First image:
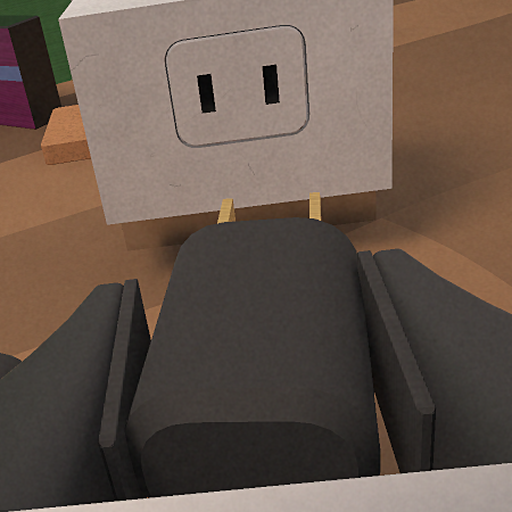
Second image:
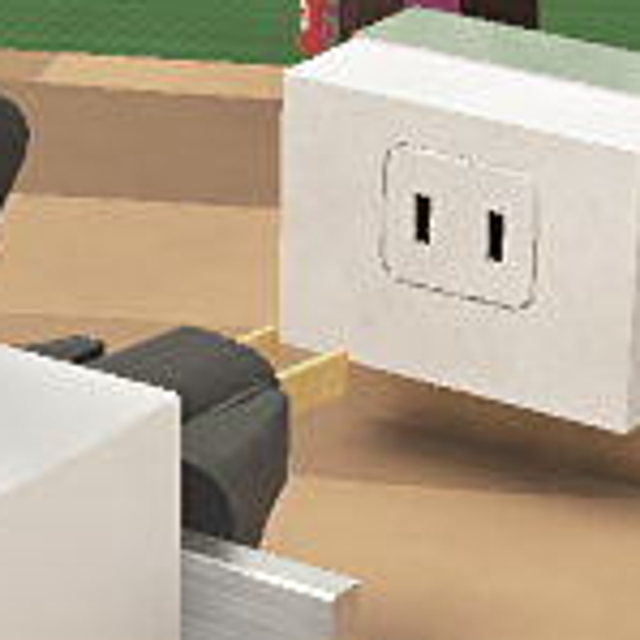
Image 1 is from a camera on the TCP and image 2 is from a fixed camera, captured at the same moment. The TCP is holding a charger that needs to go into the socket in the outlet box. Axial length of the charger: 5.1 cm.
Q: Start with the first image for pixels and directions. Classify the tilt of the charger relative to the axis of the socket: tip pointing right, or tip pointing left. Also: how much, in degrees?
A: Right, 7°
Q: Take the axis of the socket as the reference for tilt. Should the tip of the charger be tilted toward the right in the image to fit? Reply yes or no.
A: no
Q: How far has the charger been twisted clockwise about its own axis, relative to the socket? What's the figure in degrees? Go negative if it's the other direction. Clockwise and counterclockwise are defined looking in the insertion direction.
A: 0
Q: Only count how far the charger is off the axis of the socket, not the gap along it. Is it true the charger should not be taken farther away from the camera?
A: Yes
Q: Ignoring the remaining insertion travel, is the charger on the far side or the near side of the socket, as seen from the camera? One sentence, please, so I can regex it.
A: It is on the far side.
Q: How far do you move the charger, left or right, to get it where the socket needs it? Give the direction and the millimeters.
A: 1.9 mm left
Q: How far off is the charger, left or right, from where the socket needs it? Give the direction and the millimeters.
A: 1.9 mm right
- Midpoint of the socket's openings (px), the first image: [238, 89]
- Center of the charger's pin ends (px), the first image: [272, 213]
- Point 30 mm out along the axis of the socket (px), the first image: [247, 145]
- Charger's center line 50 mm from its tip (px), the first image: [249, 466]
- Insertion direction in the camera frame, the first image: [0.00, -0.54, 0.84]
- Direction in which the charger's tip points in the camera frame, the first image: [0.13, -0.55, 0.82]
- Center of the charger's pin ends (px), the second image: [310, 357]
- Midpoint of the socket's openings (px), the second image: [458, 227]
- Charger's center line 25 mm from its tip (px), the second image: [189, 407]
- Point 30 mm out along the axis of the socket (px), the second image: [347, 287]
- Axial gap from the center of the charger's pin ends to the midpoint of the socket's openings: 42.8 mm
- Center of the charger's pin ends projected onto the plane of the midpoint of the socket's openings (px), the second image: [470, 269]
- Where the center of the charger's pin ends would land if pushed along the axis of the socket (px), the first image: [253, 117]
